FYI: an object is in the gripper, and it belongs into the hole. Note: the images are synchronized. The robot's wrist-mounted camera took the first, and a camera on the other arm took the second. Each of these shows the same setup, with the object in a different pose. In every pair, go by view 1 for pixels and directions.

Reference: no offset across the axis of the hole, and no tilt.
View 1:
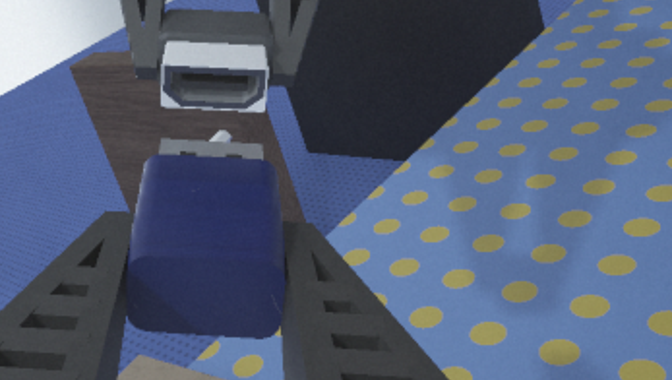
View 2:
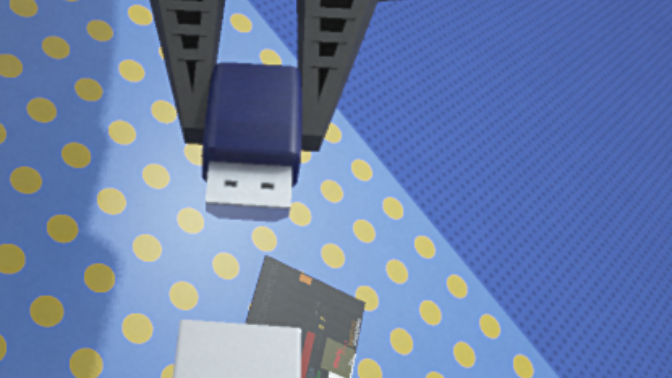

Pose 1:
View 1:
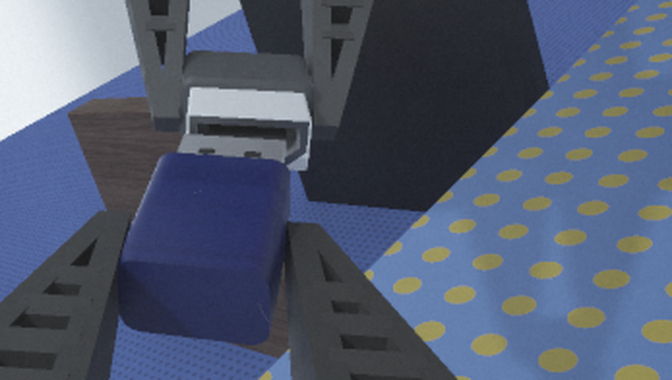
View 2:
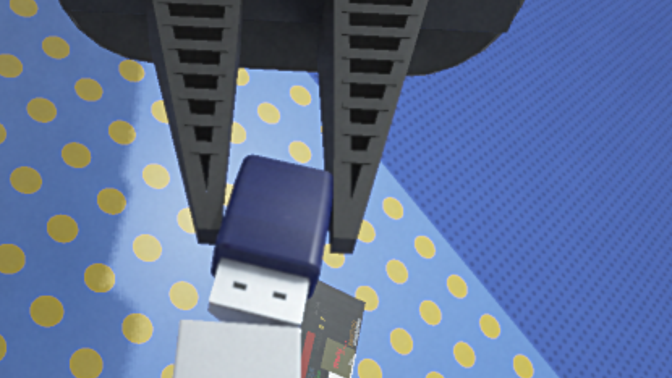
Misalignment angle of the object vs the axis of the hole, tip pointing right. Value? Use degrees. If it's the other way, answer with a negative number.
9
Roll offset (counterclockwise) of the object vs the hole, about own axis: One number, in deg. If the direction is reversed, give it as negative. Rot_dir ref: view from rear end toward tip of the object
4
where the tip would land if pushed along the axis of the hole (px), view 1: (234, 142)
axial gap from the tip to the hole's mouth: 2.5 mm
